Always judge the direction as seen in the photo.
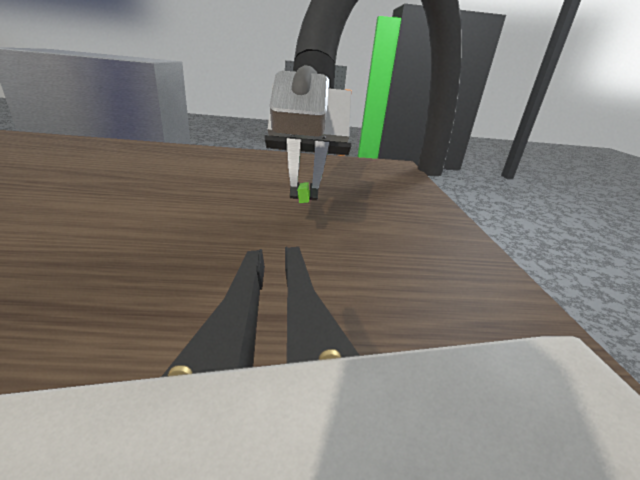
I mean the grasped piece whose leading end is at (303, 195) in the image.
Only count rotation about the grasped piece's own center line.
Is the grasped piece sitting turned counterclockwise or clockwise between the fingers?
counterclockwise
